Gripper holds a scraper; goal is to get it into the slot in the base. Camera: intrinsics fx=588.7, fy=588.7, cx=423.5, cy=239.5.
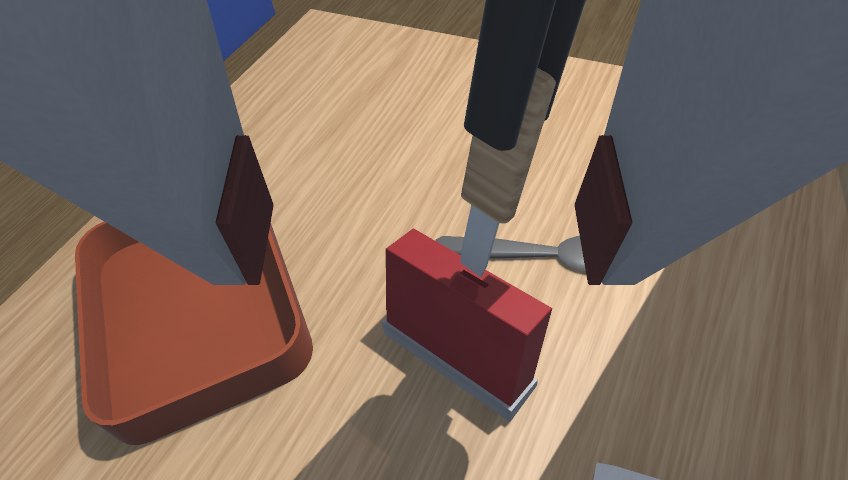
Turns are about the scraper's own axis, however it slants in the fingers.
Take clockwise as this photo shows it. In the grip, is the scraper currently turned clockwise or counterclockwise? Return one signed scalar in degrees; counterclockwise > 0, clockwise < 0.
0
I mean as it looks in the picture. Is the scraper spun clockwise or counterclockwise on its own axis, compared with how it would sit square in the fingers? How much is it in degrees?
0°
